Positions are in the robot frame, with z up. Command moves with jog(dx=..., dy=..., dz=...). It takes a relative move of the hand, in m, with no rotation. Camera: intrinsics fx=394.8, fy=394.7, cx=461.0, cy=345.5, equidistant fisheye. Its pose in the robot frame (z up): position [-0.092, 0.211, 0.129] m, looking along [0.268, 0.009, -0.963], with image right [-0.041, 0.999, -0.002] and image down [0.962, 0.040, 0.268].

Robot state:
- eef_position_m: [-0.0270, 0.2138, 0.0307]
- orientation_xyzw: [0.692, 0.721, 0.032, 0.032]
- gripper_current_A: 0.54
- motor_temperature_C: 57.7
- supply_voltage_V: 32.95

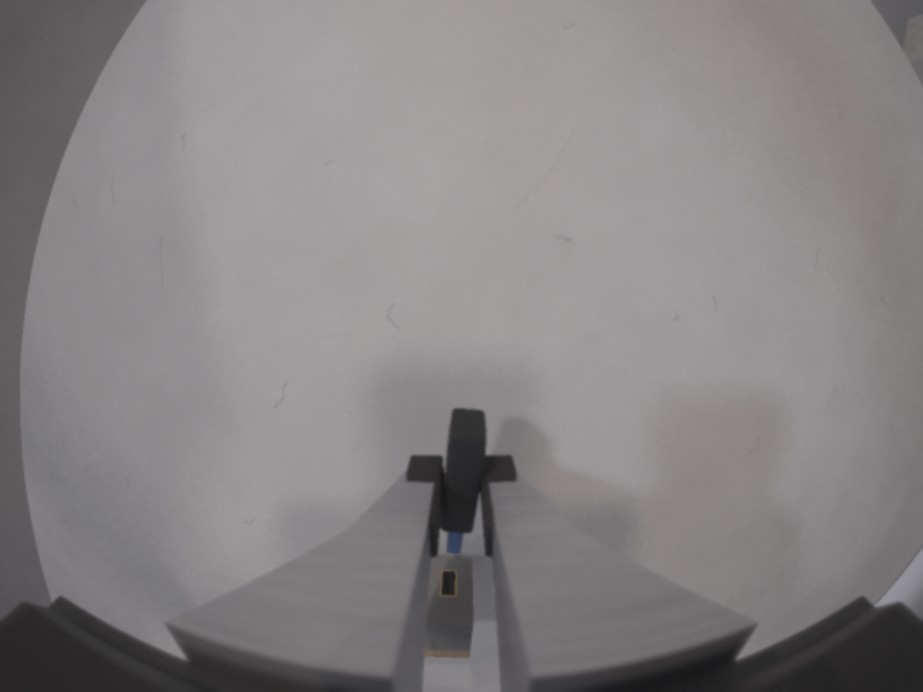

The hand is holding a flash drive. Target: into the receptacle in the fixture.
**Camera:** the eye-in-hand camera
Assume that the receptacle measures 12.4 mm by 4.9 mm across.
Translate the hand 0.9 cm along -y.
jog(dx=0.0000, dy=-0.0090, dz=0.0000)

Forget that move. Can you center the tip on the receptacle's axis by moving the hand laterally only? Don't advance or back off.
jog(dx=0.0000, dy=-0.0011, dz=-0.0034)
